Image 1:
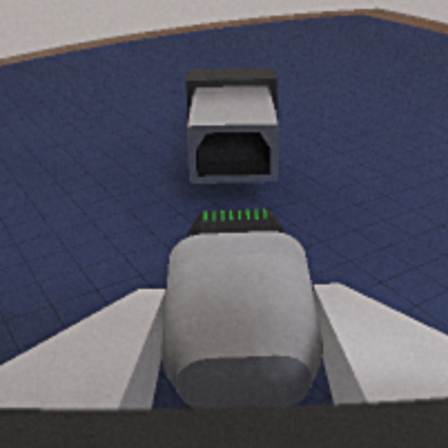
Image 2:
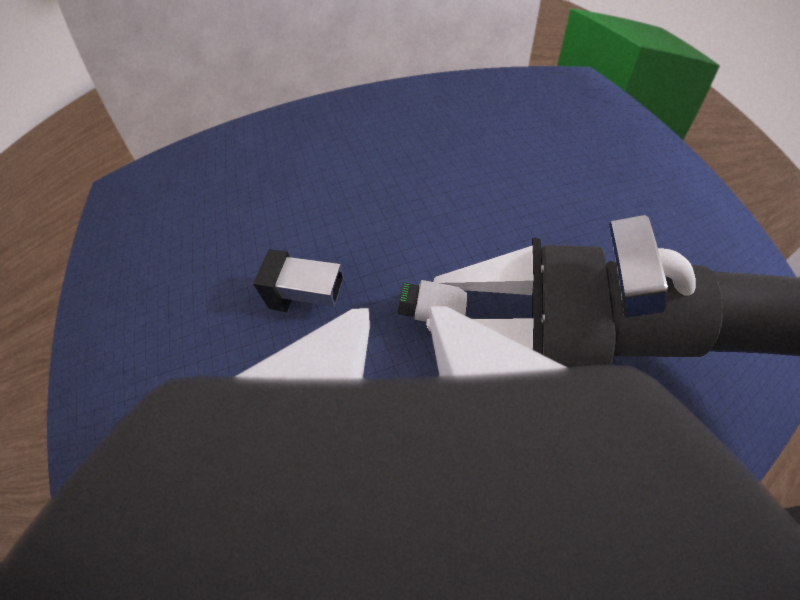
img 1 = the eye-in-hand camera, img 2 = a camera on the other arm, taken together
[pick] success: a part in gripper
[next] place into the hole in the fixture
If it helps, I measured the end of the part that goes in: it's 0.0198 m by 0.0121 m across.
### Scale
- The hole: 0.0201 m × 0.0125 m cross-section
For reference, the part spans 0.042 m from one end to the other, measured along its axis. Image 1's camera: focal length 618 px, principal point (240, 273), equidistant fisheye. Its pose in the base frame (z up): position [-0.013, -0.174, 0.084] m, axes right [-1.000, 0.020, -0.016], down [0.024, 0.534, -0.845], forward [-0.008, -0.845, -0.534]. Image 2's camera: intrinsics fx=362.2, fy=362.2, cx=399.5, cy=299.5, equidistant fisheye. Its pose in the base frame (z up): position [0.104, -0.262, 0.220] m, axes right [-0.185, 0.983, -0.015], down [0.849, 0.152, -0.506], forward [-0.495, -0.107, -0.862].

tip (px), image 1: (235, 234)
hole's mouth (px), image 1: (233, 154)
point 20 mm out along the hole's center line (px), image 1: (234, 184)
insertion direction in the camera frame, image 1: [-0.02, -0.53, 0.85]
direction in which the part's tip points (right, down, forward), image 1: [-0.04, -0.61, 0.79]
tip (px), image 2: (400, 296)
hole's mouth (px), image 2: (337, 285)
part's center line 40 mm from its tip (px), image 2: (461, 307)
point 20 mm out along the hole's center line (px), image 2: (366, 290)
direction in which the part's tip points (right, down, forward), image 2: [-0.98, -0.19, 0.02]
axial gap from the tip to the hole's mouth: 42 mm
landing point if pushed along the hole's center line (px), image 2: (337, 286)
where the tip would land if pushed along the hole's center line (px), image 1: (233, 158)

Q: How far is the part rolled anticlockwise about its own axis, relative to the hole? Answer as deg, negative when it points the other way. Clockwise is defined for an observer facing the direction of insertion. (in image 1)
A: 0

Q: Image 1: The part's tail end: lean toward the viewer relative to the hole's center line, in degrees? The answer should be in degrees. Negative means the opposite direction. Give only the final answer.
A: -5

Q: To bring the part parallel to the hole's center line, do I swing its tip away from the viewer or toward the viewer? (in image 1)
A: away

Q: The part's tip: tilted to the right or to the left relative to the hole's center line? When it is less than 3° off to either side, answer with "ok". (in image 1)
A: ok
